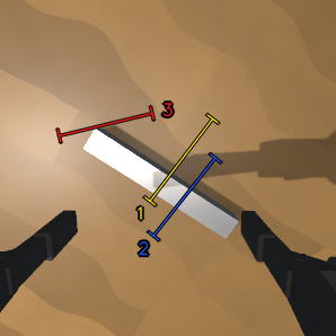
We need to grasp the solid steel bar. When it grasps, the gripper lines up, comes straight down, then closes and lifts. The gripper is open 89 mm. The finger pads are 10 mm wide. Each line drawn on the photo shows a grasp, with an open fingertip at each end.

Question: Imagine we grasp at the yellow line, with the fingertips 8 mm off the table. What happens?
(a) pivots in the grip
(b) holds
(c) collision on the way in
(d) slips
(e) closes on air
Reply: b
